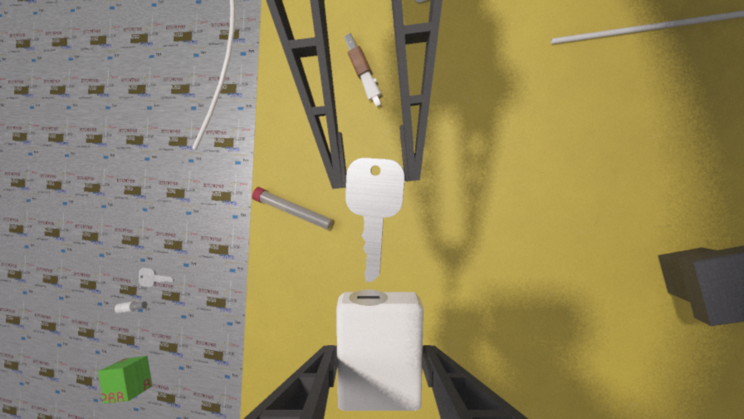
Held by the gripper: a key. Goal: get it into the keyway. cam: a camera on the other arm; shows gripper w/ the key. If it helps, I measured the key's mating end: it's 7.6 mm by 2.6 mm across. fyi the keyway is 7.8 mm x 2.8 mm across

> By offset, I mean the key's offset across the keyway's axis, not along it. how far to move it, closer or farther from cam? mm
closer, 12.9 mm
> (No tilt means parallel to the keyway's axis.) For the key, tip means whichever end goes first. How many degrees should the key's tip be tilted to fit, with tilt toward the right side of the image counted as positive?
3.4°
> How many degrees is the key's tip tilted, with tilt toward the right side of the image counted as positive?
-3.4°
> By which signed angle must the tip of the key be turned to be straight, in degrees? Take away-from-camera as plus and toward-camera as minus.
+2.7°
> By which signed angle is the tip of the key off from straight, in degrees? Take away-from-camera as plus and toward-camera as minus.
-2.7°
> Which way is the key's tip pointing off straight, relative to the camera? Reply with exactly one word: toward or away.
toward
